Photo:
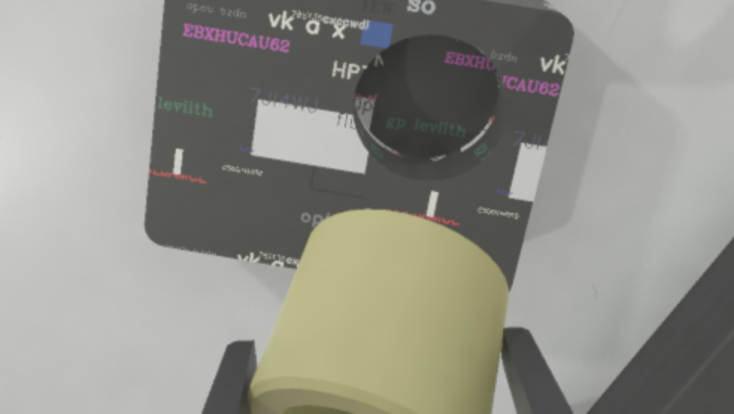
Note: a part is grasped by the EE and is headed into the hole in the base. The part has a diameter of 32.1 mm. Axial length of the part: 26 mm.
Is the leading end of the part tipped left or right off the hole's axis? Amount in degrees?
right, 18°
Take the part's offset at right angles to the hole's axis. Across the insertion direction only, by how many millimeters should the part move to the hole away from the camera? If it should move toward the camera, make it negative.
-11.2 mm
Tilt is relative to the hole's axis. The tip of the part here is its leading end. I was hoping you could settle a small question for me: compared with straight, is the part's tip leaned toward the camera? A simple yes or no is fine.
Yes
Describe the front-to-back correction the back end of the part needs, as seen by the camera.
Leaning toward the camera
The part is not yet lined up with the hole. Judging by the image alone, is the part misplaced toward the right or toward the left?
Toward the left
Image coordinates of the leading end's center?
[404, 275]
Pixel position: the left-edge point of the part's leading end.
[310, 257]
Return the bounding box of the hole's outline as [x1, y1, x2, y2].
[352, 34, 507, 180]
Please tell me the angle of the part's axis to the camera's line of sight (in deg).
59°
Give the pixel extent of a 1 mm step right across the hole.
4.8
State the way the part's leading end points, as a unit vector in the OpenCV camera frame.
[0.30, -0.64, 0.70]
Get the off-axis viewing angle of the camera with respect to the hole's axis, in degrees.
19°
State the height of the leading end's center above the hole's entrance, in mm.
44.1 mm
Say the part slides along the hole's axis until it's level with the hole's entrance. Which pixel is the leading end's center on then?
[398, 162]
